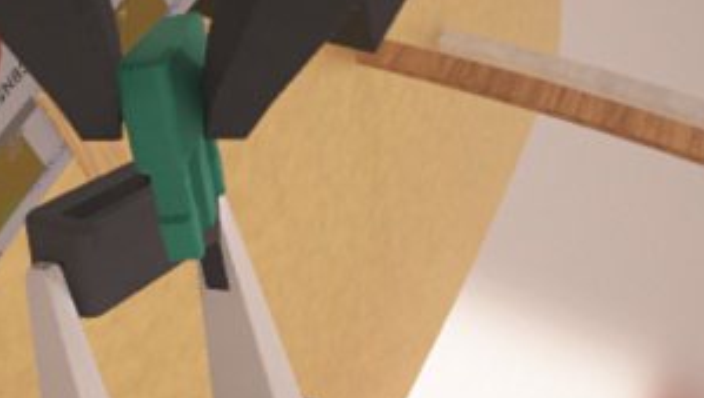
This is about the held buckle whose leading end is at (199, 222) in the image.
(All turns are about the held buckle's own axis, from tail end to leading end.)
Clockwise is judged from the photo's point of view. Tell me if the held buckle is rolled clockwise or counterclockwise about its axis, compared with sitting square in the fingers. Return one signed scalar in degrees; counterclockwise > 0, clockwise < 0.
-13
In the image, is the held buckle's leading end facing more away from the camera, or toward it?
away
